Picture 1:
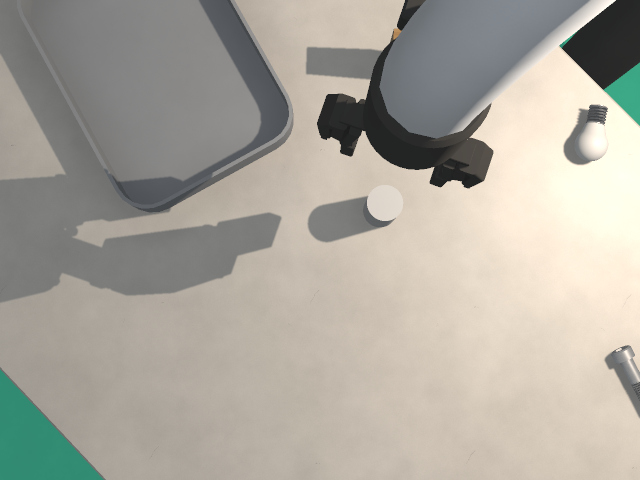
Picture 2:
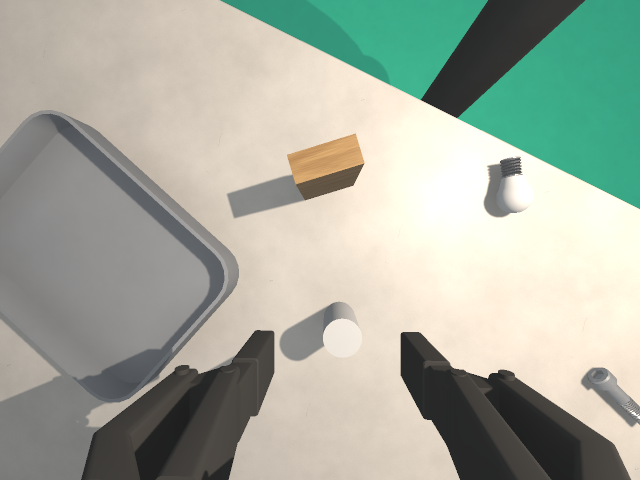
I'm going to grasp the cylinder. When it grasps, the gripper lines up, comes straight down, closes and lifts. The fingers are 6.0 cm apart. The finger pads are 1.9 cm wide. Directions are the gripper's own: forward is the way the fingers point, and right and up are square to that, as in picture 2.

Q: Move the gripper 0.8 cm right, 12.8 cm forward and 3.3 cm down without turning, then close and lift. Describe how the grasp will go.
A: It's held firmly, and lifts cleanly.
